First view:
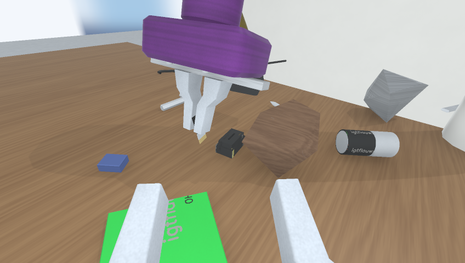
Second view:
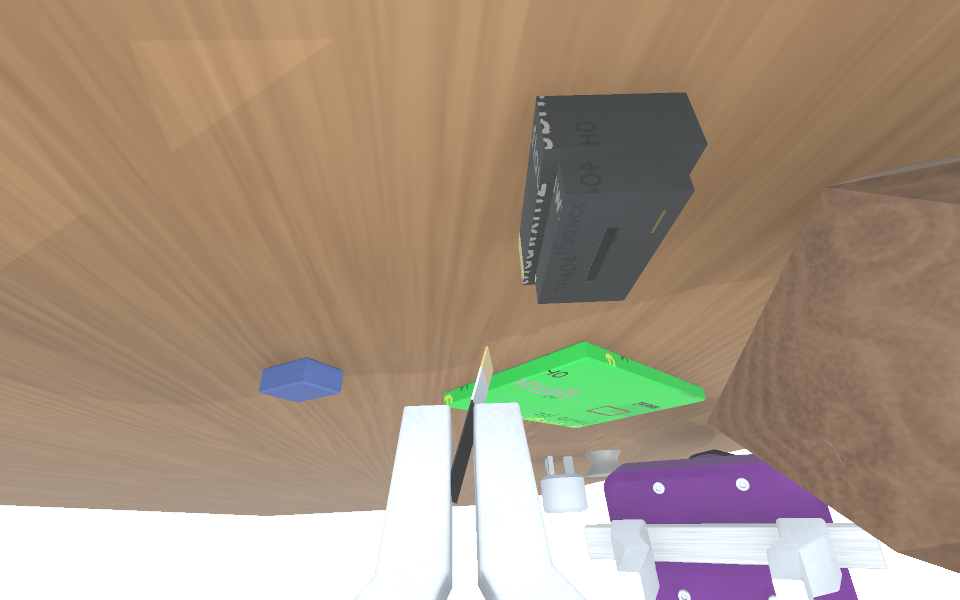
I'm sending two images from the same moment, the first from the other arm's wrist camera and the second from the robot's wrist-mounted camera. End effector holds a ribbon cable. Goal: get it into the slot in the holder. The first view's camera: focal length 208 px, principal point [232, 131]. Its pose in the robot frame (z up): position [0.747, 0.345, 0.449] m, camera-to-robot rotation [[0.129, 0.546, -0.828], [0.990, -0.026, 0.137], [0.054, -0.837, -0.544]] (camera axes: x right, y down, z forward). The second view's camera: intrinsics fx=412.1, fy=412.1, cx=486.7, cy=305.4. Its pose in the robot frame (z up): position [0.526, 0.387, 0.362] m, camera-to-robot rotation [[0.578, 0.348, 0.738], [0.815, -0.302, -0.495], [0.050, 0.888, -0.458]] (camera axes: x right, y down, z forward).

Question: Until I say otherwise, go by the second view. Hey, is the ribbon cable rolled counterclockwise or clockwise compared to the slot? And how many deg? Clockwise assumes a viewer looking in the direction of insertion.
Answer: Counterclockwise, 6°
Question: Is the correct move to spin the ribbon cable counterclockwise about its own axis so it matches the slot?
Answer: No
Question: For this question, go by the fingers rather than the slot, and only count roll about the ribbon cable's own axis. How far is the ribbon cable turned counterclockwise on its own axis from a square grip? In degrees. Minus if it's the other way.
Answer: +8
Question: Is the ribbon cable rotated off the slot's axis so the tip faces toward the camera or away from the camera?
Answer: Away
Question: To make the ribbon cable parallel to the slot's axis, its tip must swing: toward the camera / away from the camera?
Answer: Toward
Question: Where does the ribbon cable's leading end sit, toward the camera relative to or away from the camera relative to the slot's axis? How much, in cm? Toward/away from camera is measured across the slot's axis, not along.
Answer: Away, 2.38 cm
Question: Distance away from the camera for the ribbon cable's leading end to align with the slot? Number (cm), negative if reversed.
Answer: -2.38
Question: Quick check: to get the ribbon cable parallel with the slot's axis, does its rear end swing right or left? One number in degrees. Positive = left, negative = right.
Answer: -17
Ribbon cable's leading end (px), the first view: [203, 140]
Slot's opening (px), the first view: [231, 136]
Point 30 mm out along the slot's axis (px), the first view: [233, 109]
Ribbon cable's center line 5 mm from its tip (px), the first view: [201, 135]
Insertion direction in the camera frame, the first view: [-0.05, 0.84, 0.54]
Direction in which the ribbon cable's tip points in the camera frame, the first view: [0.21, 0.89, 0.40]
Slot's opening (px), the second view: [600, 258]
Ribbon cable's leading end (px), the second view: [489, 359]
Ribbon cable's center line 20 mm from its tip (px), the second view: [460, 465]
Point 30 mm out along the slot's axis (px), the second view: [649, 489]
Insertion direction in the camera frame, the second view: [-0.05, -0.89, 0.46]
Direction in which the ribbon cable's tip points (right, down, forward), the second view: [0.26, -0.85, 0.45]
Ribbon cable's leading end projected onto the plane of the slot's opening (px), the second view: [488, 337]
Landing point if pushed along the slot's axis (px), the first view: [203, 144]
